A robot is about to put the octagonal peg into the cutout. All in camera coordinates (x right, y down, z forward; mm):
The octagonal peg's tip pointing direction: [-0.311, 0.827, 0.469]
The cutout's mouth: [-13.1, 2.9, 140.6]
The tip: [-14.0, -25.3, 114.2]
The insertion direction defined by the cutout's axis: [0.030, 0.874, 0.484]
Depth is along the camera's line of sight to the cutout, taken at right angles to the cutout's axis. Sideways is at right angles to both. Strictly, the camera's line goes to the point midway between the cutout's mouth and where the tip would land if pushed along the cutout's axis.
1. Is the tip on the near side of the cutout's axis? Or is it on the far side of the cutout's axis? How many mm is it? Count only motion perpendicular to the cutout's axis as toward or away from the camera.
9.3 mm to the near side

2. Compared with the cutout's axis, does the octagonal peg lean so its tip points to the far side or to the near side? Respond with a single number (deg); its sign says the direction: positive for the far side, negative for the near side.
3

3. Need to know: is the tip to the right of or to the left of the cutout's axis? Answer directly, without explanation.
left

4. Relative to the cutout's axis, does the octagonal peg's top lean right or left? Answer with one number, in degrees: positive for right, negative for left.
20
